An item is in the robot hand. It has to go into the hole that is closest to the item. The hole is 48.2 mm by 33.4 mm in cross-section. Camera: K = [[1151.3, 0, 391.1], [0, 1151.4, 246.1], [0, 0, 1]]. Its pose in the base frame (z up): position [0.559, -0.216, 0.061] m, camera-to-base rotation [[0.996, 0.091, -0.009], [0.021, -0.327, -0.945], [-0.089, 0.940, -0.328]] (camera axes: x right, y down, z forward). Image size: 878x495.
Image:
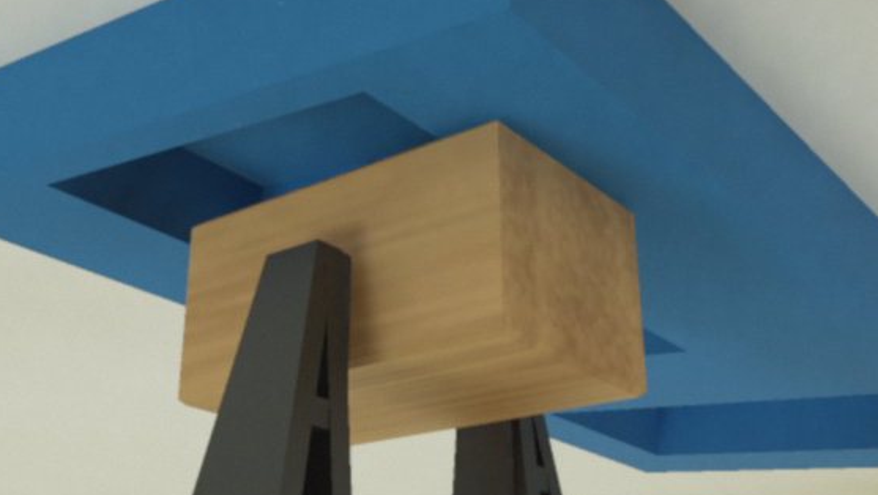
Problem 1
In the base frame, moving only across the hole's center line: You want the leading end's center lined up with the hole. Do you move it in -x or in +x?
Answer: -x
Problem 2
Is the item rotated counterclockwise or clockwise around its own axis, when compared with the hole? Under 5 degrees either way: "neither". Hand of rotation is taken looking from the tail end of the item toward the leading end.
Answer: neither
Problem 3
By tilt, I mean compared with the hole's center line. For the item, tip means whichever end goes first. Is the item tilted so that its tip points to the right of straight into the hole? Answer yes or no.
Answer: no
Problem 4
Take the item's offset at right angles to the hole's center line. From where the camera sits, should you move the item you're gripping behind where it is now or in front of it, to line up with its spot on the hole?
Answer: Behind
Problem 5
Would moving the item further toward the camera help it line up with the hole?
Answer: No
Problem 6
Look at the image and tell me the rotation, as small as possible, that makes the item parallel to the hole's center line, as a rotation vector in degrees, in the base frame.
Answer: [3, -4, 0]
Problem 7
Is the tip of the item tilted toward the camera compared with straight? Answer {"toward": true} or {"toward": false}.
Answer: {"toward": false}
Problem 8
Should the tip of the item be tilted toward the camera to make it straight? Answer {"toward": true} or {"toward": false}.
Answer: {"toward": true}
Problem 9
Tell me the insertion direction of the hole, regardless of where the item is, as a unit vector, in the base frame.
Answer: [0.00, 0.00, -1.00]
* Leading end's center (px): (408, 216)
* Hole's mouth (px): (296, 199)
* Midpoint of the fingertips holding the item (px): (407, 298)
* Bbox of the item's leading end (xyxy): [200, 119, 625, 285]
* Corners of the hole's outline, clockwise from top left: (45, 185), (363, 91), (558, 214), (252, 270)
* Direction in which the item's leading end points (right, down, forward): [0.01, -0.92, 0.38]
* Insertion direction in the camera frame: [0.09, -0.94, 0.33]
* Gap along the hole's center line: 2.1 mm
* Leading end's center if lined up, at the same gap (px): (294, 216)
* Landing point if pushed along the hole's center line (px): (410, 198)
